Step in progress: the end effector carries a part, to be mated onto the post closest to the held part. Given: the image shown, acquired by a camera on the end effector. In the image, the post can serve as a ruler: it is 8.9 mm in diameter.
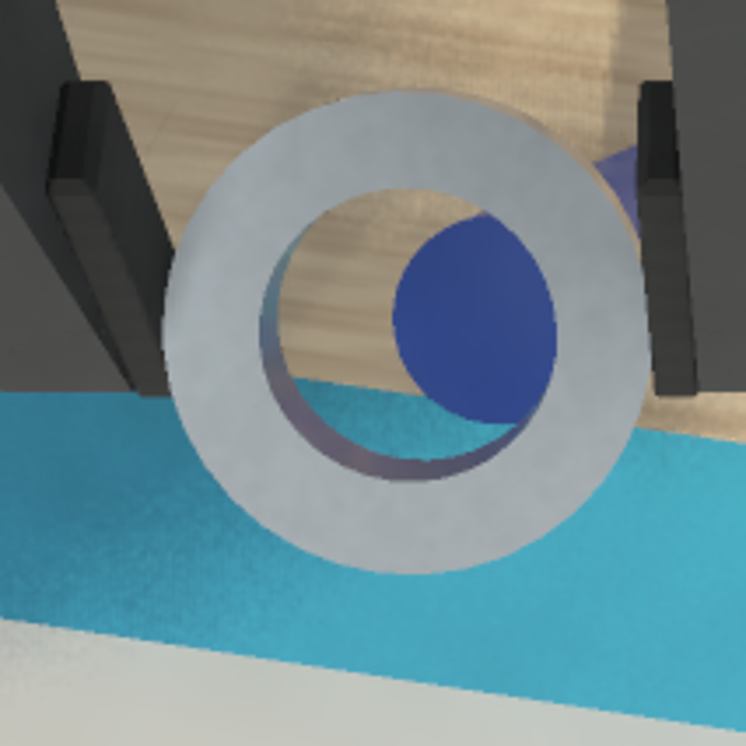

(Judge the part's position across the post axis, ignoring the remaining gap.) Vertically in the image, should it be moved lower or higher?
Lower
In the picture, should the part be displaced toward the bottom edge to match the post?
Yes
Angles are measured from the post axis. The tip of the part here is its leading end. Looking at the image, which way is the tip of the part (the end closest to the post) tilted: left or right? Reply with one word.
left
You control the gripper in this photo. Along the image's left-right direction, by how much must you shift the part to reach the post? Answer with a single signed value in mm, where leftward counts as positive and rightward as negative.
-0.9 mm
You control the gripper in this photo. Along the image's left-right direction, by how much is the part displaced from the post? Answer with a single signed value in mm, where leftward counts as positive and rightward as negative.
+0.9 mm
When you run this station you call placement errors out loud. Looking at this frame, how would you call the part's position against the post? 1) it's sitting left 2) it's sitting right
1
